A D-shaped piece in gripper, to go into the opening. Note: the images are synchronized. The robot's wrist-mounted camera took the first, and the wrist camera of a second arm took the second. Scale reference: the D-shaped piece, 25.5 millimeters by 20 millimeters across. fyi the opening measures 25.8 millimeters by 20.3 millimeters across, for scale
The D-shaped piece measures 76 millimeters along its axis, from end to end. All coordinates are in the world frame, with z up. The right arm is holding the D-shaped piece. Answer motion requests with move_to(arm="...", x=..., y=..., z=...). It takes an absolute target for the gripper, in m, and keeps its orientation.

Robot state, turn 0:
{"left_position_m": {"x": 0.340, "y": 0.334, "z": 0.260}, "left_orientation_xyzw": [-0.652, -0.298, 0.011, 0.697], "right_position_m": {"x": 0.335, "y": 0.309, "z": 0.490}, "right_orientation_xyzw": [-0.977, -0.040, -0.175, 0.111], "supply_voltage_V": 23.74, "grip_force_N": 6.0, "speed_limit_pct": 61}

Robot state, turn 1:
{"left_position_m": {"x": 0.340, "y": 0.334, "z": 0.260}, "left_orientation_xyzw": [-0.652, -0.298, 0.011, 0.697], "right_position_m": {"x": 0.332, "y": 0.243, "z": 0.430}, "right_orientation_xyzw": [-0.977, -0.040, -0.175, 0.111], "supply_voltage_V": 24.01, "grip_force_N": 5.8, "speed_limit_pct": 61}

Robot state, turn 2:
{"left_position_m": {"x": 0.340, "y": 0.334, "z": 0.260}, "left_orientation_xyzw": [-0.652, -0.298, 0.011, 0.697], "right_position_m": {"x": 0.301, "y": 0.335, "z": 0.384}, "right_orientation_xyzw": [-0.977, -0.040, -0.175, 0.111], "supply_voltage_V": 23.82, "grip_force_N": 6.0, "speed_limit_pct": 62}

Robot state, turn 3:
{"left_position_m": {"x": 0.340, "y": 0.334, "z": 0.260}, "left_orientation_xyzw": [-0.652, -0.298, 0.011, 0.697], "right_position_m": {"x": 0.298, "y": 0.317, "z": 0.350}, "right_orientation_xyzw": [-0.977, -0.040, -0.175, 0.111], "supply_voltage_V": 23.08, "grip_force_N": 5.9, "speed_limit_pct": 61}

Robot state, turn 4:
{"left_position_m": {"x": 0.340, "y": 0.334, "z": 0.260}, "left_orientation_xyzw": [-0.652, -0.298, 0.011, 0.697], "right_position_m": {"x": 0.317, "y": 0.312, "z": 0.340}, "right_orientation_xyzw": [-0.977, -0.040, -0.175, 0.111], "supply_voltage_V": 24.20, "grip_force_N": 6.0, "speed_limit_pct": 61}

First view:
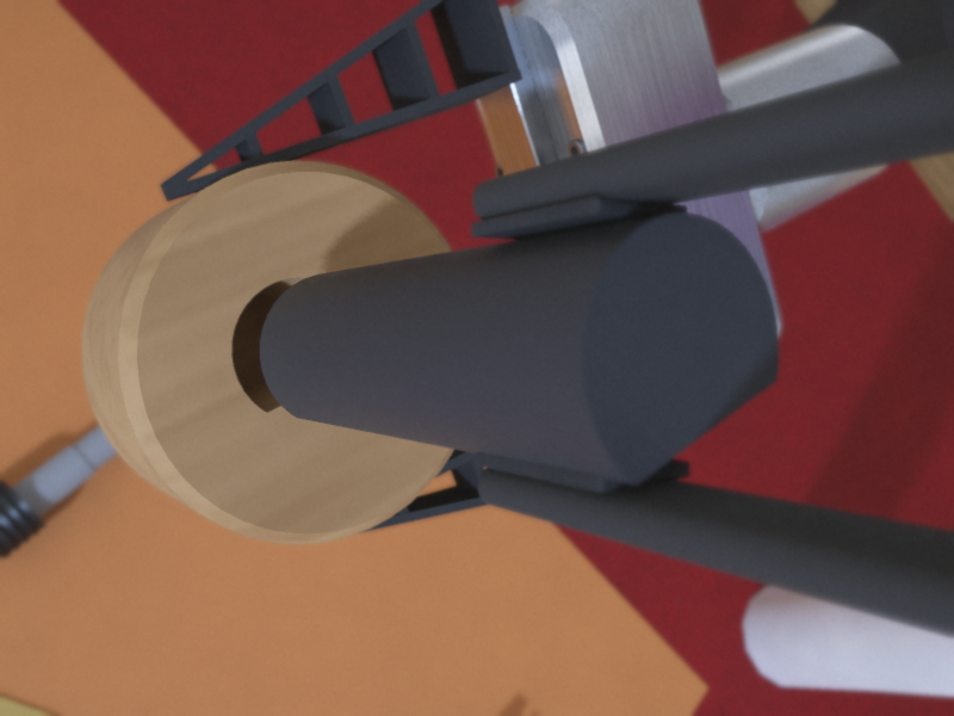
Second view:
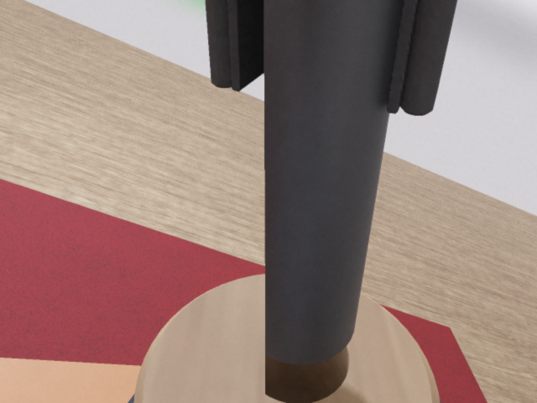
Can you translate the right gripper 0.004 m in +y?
move_to(arm="right", x=0.317, y=0.316, z=0.340)
